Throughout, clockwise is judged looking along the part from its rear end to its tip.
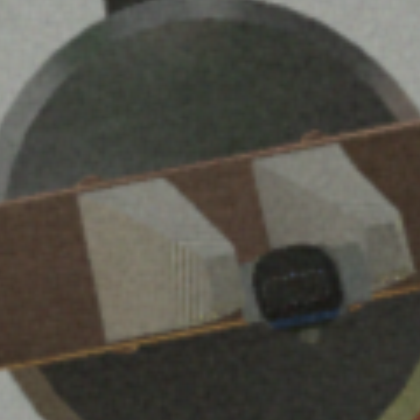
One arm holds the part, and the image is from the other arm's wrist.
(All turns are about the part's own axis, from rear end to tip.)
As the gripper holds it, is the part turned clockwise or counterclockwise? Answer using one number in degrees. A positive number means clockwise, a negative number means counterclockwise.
0
